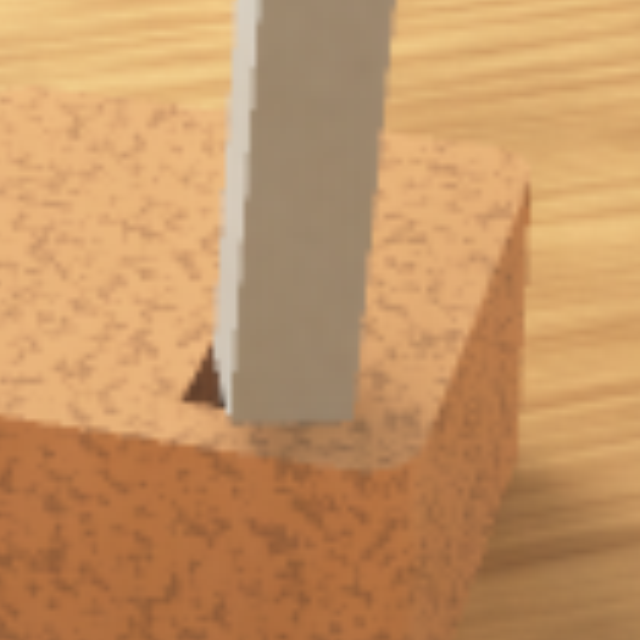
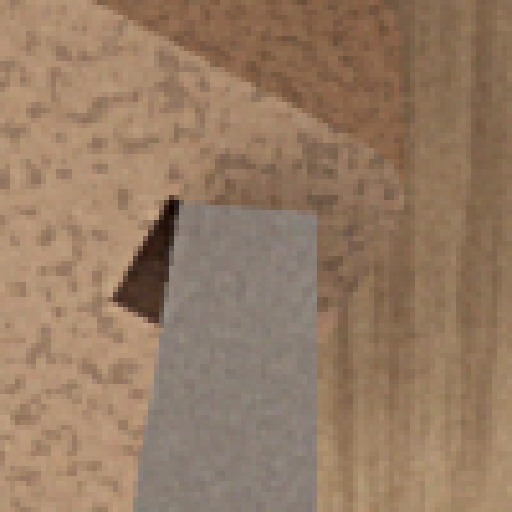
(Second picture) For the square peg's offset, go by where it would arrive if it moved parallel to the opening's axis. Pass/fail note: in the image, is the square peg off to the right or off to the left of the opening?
Off to the right
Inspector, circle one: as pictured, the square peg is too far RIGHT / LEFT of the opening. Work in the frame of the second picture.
Right
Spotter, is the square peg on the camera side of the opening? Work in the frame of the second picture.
Yes
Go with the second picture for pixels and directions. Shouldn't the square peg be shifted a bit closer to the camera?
No
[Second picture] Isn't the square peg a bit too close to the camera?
Yes
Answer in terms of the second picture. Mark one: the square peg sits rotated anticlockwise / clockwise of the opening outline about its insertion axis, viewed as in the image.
anticlockwise
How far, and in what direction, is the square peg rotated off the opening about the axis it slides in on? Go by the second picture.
24 degrees counterclockwise
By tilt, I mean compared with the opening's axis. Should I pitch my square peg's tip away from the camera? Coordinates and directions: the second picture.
No.
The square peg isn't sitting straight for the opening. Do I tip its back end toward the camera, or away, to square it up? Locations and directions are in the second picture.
Away
